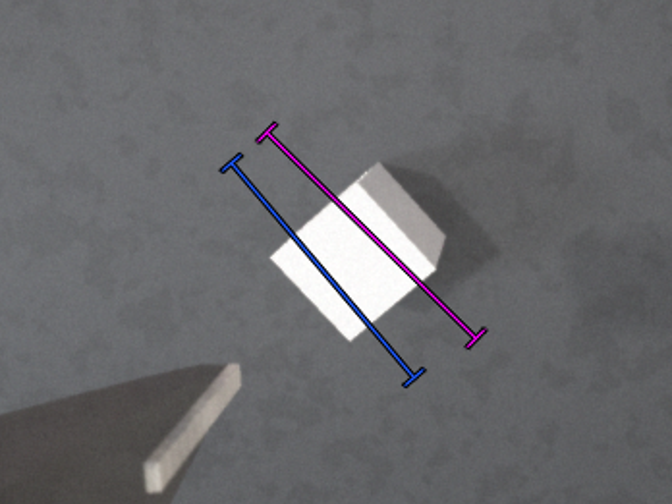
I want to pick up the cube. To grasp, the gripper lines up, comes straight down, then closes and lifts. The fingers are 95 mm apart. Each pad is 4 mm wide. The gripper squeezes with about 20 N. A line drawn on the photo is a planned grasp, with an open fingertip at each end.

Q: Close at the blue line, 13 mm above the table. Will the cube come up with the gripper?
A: Yes
